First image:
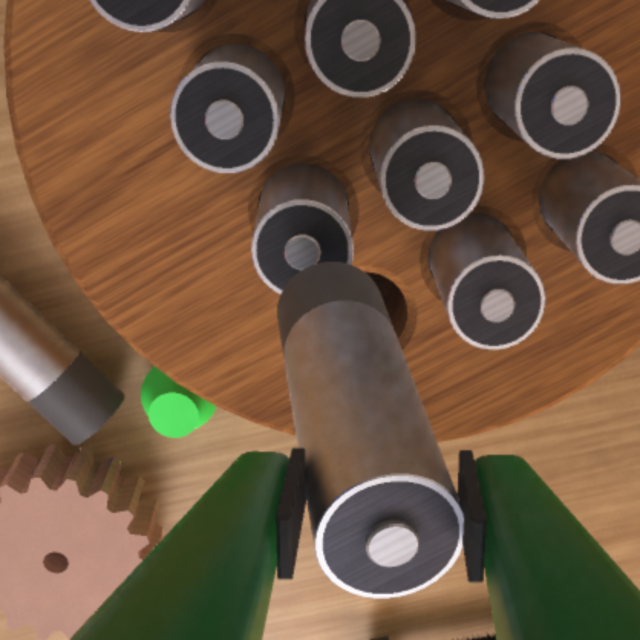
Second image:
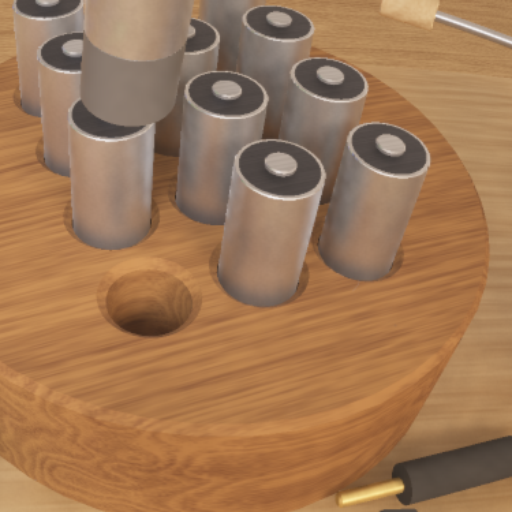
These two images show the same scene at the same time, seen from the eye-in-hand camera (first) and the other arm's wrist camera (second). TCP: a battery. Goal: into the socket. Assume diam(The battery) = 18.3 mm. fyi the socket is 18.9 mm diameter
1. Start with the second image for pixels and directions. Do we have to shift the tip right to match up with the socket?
yes
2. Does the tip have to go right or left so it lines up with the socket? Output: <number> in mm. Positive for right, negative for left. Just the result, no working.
+6
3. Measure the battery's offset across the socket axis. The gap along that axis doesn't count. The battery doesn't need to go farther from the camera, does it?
No, it doesn't.
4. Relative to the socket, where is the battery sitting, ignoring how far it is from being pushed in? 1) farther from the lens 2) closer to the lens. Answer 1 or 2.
1
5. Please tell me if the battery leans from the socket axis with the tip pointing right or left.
left
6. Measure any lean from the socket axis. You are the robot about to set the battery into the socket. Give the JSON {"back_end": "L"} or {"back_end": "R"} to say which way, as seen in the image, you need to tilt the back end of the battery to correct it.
{"back_end": "L"}
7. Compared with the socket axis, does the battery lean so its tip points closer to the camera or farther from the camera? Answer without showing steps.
farther
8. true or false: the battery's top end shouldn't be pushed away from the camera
false
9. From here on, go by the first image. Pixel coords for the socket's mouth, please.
(364, 316)
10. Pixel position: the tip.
(329, 310)
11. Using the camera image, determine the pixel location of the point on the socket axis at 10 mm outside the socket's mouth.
(367, 332)
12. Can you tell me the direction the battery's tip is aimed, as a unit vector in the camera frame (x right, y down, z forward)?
[-0.15, -0.50, 0.85]
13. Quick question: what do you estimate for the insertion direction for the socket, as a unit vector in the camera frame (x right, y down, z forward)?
[-0.06, -0.41, 0.91]
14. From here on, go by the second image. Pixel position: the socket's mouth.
(149, 295)
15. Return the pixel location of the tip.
(127, 94)
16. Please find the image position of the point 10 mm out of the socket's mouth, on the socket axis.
(151, 264)
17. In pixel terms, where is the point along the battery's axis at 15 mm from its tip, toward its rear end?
(135, 34)
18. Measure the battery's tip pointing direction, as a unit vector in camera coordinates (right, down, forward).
[-0.10, 0.44, 0.89]
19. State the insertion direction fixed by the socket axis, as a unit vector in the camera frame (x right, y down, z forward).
[-0.02, 0.54, 0.84]
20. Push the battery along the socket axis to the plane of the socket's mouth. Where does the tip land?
(125, 240)
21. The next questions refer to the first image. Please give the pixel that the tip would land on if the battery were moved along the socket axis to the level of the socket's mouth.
(326, 247)
